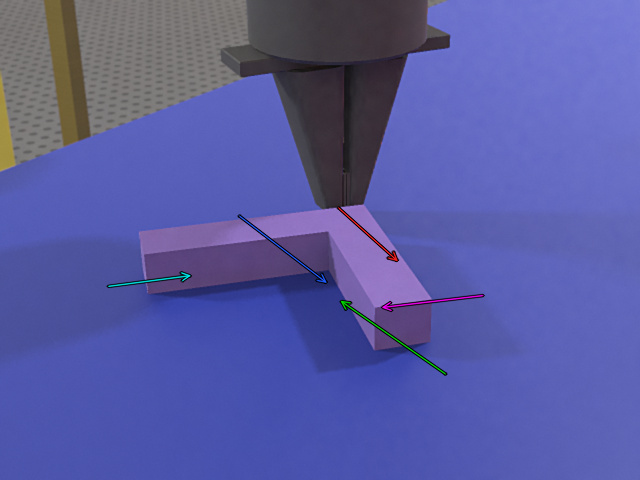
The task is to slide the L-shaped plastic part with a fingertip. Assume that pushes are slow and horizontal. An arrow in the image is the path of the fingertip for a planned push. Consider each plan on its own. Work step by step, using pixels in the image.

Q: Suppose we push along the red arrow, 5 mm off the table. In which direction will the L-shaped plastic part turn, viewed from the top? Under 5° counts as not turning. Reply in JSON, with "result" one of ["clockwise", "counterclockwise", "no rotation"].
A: Center of mass: [304, 261]
Path: [338, 207] to [396, 260]
Looking along the push, its line passes 35 mm left of the center of mass.
Pushing on the left turns it clockwise.
Answer: {"result": "clockwise"}

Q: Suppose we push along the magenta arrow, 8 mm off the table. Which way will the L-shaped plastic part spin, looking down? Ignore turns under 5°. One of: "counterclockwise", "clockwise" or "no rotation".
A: Center of mass: [304, 261]
Path: [483, 295] to [383, 307]
Looking along the push, its line passes 40 mm left of the center of mass.
Pushing on the left turns it clockwise.
Answer: clockwise
